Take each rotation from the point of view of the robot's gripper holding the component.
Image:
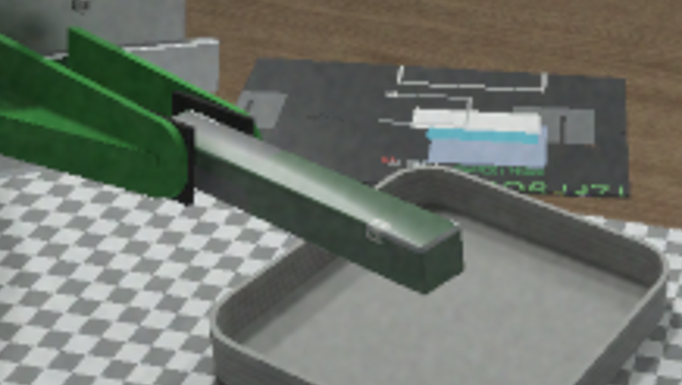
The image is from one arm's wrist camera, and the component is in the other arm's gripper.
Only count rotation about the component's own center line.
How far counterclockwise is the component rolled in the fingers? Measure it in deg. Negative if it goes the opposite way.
-15
